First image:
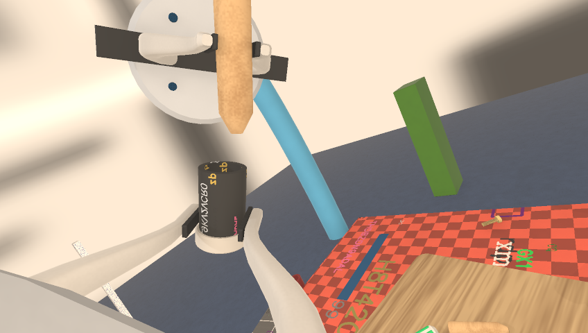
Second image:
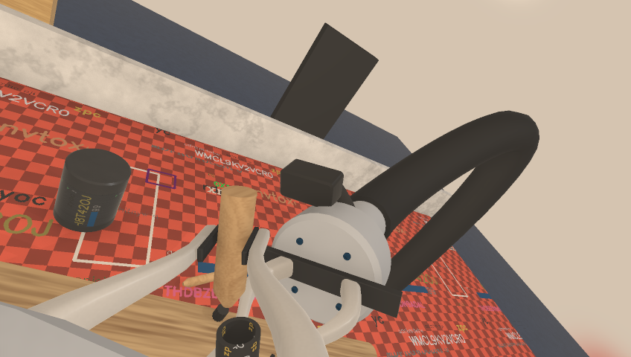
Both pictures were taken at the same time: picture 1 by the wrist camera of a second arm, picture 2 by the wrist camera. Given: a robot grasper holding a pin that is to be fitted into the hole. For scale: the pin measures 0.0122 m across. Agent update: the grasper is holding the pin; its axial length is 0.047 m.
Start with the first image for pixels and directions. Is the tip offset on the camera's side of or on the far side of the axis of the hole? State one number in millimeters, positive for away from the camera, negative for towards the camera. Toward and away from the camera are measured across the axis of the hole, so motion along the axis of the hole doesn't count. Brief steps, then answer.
The first image: tip at [236, 133], hole at [222, 167]
The second image: tip at [227, 304], hole at [239, 331]
Let g be the gap along the axis, d the offset away from the first image's camera, and s the offset to the right in the first image
s ≈ 4.8 mm
In the first image it looks 12.5 mm out along the axis: 0.96 g + 0.27 d - 0.01 s = 12.5
In the second image it looks 9.9 mm out along the axis: 0.75 g - 0.61 d + 0.25 s = 9.9
Solving: g = 12.7 mm, d = 1.3 mm
Final answer: 1.3

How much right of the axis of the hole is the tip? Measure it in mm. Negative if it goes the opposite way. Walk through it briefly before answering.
Tip at [236, 133], hole at [222, 167]
Gap along the axis ≈ 12.6 mm
Pushed straight in, it lands at [236, 166]
Its miss has a component of 13.2 px right
Scale that way ≈ 2.74 px/mm
Offset = 13.2 / 2.74 = 4.8 mm
Final answer: 4.8

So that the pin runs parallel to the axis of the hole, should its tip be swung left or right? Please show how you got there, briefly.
Tip at [236, 133]
30 mm back along its center line: [233, 44]
If it were straight, that would be at [238, 45]
The difference has a component of 4.6 px left
At about 3.02 px/mm, that's 4.6 / 3.02 = 1.5 mm
Its rear end leans asin(1.5 / 30) = 3° that way, so its tip points right
Final answer: left

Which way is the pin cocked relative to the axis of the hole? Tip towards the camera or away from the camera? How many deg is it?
towards, 1°

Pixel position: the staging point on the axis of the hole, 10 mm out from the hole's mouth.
[223, 140]

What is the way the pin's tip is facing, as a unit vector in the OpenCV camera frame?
[-0.02, 0.96, 0.26]

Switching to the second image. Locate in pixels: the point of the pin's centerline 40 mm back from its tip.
[237, 210]

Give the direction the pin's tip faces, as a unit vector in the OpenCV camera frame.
[-0.16, 0.95, 0.27]

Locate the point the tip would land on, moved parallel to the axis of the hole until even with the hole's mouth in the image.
[226, 331]
